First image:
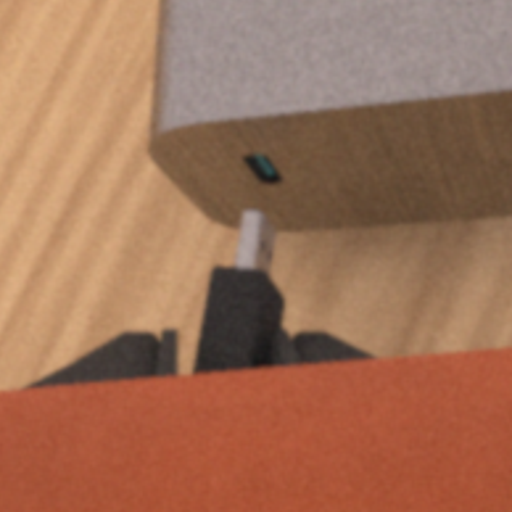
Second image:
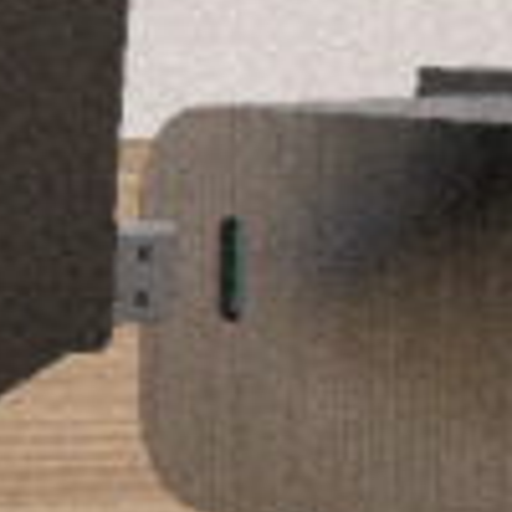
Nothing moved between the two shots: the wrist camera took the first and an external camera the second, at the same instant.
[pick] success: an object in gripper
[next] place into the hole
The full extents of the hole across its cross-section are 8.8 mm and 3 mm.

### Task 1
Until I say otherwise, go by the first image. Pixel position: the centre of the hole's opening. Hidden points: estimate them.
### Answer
(263, 169)
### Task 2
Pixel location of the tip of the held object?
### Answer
(260, 222)
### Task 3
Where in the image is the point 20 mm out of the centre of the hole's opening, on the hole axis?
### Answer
(257, 342)
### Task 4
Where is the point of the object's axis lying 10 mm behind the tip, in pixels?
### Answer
(245, 308)
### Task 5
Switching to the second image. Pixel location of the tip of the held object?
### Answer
(169, 272)
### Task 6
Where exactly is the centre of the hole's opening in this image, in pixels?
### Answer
(230, 269)
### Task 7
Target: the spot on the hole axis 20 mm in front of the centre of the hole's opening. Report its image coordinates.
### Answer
(37, 284)
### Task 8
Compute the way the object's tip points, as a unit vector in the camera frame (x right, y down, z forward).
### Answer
[0.87, -0.04, 0.49]
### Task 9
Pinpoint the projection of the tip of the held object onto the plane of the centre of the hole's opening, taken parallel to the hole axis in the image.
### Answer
(229, 267)
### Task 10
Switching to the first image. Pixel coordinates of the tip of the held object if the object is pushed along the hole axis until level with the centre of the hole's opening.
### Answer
(262, 169)
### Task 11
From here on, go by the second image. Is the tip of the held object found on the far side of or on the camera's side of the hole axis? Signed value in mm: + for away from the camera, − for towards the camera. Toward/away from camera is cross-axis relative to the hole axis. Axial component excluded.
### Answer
0
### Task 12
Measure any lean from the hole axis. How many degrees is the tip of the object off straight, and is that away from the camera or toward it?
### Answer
7.5°, toward the camera
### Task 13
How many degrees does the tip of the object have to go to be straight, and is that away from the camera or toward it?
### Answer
7.5°, away from the camera
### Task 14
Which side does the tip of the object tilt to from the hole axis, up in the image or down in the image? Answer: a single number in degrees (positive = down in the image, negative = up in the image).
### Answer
1.3
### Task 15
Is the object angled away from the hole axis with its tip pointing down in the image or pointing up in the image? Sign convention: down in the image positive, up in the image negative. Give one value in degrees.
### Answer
1.3
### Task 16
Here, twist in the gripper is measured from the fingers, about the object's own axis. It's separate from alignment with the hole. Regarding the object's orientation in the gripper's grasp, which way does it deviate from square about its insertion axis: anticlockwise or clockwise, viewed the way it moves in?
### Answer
Anticlockwise
